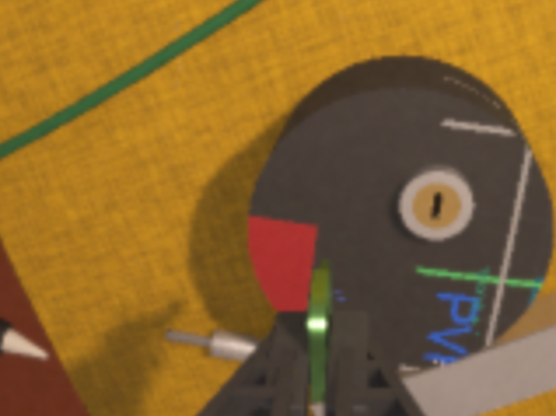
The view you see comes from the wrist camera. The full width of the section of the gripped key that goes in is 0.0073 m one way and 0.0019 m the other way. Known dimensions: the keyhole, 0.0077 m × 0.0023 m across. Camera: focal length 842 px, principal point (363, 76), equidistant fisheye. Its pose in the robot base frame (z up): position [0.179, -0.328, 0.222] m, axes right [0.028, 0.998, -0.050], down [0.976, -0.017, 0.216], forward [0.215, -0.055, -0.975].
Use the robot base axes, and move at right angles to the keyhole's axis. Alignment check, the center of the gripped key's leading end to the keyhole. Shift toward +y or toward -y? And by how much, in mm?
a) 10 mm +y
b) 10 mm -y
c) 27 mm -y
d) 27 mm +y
d
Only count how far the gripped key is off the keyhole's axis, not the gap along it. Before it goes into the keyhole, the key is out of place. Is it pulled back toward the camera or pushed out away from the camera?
Pushed out
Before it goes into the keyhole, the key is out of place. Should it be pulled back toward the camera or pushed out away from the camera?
Pulled back
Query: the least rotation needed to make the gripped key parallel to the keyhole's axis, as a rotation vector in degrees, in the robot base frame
[3, 1, 0]
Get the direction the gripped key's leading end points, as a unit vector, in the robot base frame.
[0.02, -0.06, -1.00]
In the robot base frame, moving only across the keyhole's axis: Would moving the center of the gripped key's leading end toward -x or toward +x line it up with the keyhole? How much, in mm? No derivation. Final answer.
-x, 1 mm
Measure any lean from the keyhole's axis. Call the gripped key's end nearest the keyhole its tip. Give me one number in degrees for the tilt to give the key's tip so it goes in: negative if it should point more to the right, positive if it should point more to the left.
-3°
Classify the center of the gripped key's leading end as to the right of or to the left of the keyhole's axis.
Left
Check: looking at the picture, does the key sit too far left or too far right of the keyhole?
Too far left
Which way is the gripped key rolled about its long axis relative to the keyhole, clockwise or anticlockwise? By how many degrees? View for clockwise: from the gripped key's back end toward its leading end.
Unclear from this view: probably between 13 deg clockwise and 20 deg anticlockwise. I'd look again from closer, or from another side.
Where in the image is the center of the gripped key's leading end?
(326, 269)
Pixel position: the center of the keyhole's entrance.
(436, 206)
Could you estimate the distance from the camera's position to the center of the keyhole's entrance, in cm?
22.9 cm
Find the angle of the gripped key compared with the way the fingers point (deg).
5 deg
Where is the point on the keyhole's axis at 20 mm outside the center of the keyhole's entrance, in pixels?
(439, 235)
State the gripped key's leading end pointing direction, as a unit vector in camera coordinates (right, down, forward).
[-0.01, -0.20, 0.98]
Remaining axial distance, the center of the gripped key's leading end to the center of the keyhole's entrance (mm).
Unclear at this size: roughly 28 to 52 mm. A closer look would settle it.
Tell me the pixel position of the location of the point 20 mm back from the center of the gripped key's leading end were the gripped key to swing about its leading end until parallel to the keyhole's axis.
(317, 309)
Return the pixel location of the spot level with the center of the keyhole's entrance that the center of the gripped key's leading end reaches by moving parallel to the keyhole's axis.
(338, 209)
